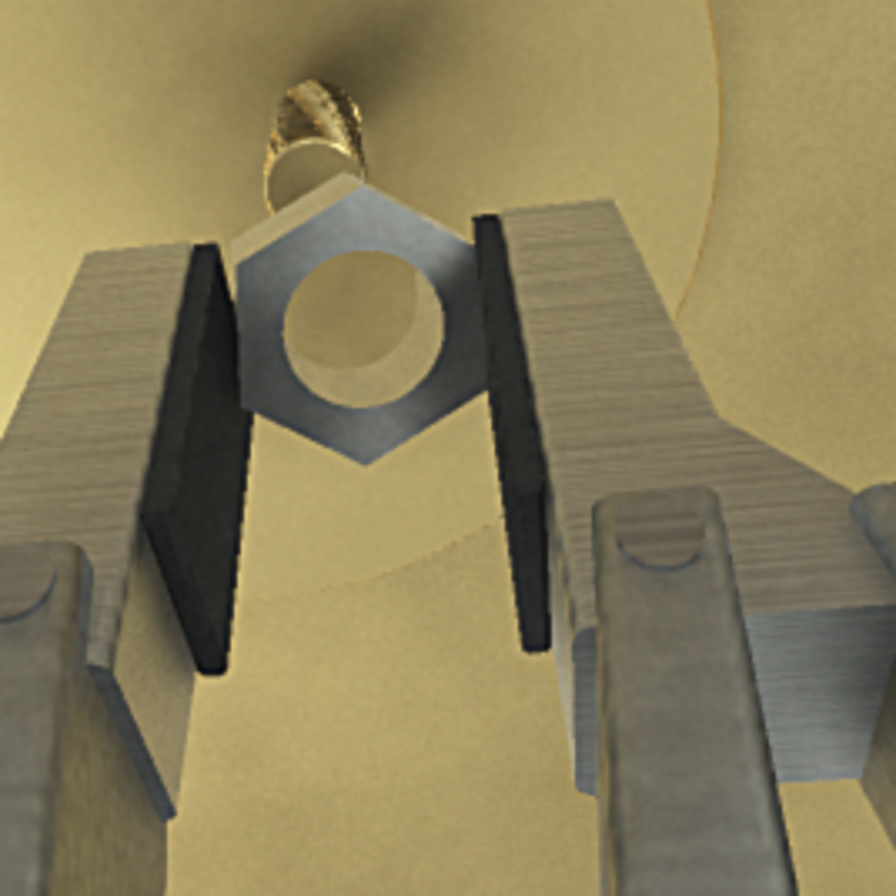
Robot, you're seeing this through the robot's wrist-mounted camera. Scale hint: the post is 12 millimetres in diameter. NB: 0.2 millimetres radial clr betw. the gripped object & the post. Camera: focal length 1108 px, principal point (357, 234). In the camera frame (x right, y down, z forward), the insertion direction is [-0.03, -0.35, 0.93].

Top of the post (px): (315, 189)
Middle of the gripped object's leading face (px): (346, 299)
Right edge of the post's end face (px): (366, 188)
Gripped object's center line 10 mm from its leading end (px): (363, 329)
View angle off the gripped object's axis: 15 degrees
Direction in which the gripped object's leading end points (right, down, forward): [-0.15, -0.17, 0.97]
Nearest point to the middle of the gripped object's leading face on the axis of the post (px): (312, 305)
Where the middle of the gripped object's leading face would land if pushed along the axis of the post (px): (340, 185)
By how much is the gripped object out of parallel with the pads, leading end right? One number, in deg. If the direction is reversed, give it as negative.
-12
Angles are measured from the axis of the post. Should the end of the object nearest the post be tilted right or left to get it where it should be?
right
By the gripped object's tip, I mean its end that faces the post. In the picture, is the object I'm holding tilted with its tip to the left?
Yes
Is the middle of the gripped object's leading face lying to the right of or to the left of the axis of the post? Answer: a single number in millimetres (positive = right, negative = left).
2.9
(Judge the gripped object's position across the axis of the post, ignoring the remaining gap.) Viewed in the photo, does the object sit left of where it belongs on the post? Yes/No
No
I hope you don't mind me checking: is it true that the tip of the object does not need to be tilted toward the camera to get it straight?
No
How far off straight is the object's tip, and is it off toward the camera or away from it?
11°, away from the camera
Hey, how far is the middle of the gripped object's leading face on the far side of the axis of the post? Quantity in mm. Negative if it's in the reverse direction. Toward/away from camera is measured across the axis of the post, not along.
-0.5
